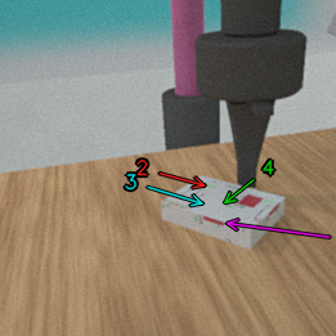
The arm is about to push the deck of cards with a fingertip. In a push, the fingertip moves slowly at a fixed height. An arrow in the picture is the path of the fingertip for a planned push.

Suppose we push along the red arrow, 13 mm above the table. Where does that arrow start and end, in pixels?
From [159, 173] to [204, 185]

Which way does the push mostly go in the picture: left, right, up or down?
right

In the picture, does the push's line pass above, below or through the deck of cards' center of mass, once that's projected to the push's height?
Above it

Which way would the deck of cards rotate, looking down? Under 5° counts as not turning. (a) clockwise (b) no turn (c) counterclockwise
a
